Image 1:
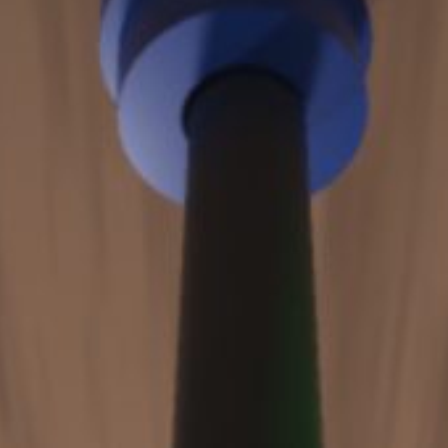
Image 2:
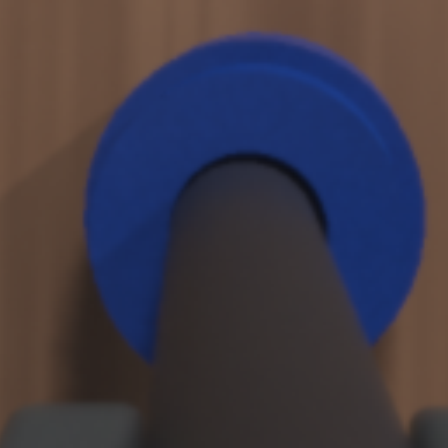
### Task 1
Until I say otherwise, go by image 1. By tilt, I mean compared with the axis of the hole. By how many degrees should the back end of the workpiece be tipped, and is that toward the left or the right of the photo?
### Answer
3°, toward the right.
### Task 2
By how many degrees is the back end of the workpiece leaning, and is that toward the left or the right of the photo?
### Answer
3°, toward the left.
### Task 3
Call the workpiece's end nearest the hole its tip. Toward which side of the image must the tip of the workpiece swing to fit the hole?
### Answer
Left
